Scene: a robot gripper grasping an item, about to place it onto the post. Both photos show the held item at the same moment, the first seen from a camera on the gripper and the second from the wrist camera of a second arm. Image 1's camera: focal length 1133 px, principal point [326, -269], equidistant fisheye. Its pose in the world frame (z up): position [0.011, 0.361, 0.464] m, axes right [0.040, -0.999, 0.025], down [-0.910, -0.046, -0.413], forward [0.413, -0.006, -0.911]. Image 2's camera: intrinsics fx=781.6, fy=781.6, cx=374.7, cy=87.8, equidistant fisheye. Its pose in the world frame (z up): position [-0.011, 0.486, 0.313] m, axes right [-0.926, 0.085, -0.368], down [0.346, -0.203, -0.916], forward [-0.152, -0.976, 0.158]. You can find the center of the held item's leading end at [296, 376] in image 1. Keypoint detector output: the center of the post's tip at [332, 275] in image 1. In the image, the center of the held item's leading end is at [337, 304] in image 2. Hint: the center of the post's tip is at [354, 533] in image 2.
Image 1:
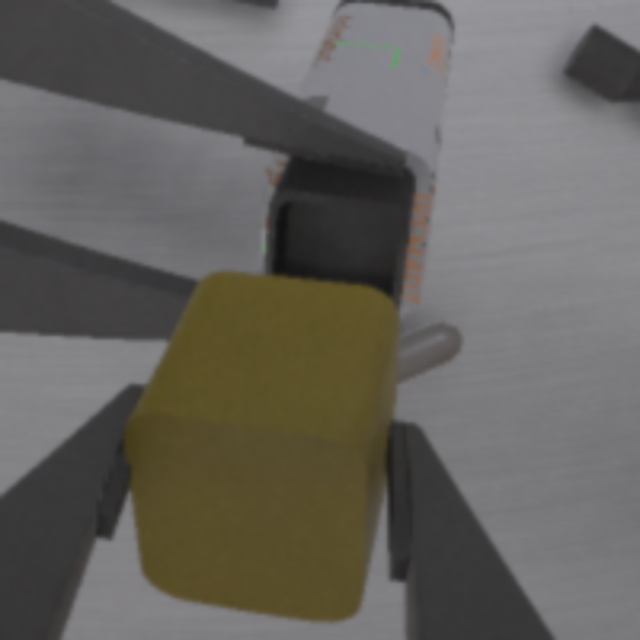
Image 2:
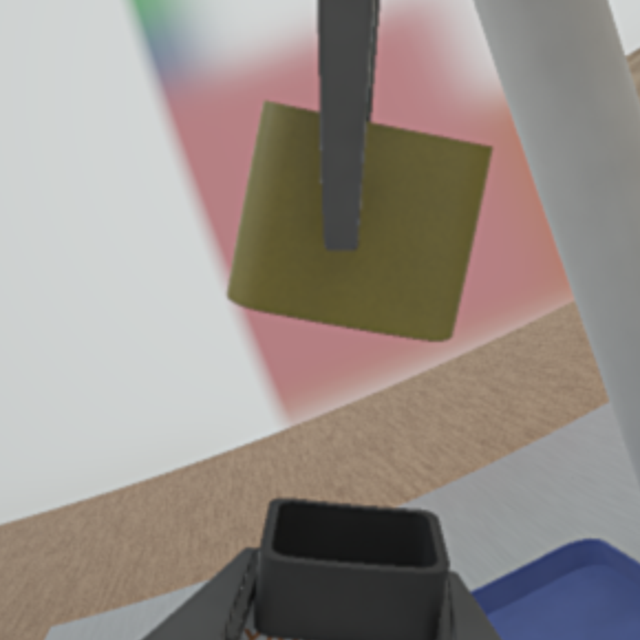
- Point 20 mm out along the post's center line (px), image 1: [315, 336]
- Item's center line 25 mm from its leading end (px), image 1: [255, 500]
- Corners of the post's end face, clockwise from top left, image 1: [270, 187], [412, 205], [392, 356], [258, 337]
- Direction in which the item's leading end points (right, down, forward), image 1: [0.17, -0.13, 0.98]
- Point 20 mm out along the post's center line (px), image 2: [367, 430]
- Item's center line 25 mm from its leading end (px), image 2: [368, 152]
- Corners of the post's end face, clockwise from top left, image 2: [270, 495], [436, 509], [452, 573], [256, 557]
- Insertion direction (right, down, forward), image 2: [-0.11, 0.99, -0.07]
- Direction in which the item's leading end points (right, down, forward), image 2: [-0.20, 0.98, -0.04]
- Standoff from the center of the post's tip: 41.3 mm
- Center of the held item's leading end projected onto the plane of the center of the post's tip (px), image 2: [313, 529]
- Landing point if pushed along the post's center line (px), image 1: [336, 240]
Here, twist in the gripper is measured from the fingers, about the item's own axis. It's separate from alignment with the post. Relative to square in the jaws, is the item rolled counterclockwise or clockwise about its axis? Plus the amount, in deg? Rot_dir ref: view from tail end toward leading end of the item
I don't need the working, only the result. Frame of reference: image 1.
Counterclockwise, 7°
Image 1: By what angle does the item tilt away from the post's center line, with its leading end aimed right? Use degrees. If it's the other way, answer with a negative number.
+1
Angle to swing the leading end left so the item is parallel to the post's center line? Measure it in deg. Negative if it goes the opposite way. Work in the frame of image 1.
+1
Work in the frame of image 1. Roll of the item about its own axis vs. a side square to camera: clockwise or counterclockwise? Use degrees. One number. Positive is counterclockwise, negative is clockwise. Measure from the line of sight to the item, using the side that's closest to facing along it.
+13
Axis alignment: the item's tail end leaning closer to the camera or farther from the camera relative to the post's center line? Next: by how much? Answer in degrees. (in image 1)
Farther, 5°
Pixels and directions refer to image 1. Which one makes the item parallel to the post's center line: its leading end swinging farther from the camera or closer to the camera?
Farther
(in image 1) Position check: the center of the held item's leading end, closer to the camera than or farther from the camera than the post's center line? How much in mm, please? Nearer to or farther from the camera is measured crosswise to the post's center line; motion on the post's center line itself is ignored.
Closer, 7.0 mm
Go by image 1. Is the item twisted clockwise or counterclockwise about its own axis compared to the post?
Counterclockwise
